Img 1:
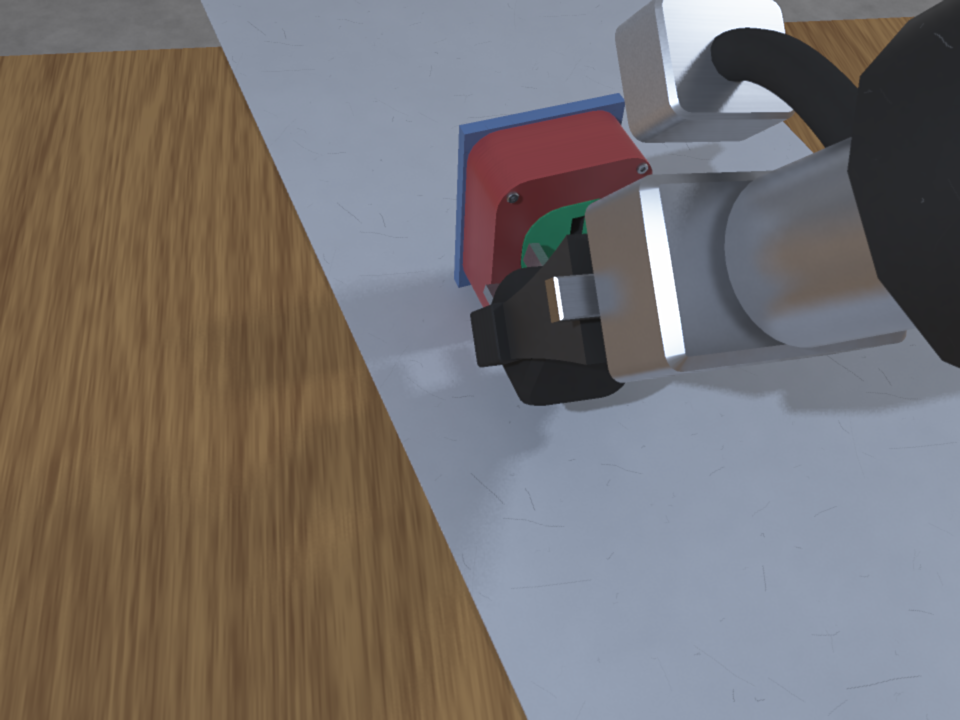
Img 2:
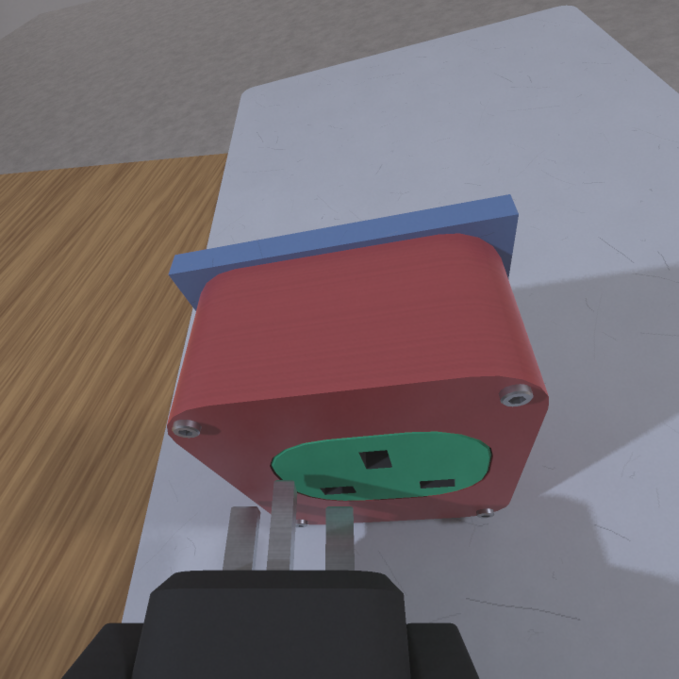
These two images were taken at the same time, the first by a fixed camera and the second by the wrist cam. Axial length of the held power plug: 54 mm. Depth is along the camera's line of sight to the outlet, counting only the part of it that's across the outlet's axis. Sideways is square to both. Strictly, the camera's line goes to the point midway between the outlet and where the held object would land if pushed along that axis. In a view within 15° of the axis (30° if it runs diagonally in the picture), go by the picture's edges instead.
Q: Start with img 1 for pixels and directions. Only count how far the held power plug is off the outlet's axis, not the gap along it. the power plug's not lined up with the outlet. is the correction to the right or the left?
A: to the right
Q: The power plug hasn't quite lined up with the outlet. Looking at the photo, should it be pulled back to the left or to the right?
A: It should be pulled back to the right.
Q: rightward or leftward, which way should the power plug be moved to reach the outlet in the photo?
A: rightward
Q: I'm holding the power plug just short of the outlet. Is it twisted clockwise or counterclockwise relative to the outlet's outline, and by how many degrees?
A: Clockwise, 13 degrees.
